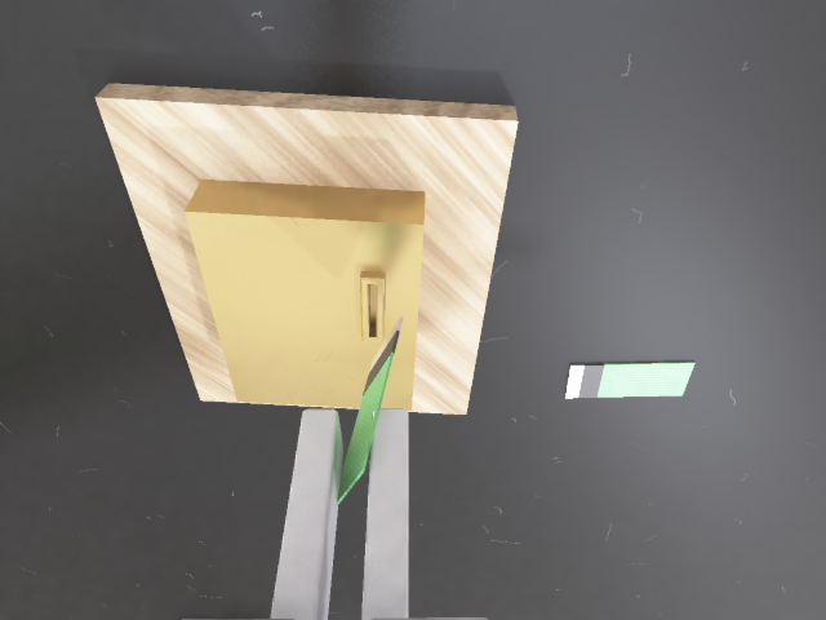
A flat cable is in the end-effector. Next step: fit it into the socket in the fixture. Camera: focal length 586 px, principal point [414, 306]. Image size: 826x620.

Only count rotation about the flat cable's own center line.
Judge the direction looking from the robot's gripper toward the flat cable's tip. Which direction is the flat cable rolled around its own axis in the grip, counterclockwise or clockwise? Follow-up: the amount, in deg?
Clockwise, 24°
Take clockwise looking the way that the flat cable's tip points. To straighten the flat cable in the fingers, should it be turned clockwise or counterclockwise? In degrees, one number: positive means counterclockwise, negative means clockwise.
+24
